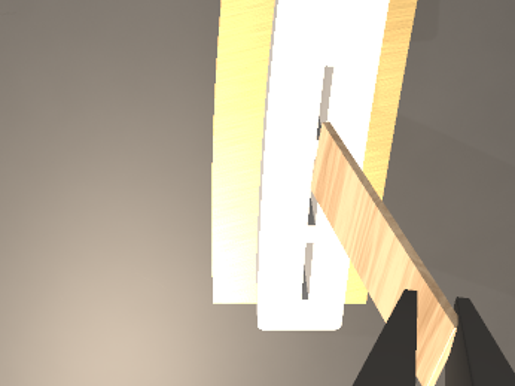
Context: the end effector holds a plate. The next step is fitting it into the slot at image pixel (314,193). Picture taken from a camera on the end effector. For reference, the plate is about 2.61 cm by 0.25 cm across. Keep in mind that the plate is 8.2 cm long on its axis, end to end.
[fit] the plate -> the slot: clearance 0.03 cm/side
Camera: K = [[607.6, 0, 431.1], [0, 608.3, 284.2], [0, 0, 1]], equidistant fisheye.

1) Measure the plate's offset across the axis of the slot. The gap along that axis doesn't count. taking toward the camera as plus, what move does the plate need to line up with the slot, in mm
-22.1 mm

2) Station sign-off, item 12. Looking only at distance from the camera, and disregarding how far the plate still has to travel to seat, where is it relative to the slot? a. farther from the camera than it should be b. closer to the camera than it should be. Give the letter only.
b

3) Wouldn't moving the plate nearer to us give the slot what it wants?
No

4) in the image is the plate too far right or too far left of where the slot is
too far right

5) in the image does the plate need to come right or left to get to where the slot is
left

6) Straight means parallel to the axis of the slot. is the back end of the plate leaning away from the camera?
yes

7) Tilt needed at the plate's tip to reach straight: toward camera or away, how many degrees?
Away, 17°

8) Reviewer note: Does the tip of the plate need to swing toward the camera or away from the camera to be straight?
The tip needs to swing 17° away from the camera.

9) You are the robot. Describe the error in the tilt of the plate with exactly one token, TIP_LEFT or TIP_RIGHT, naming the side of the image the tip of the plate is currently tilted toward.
TIP_LEFT
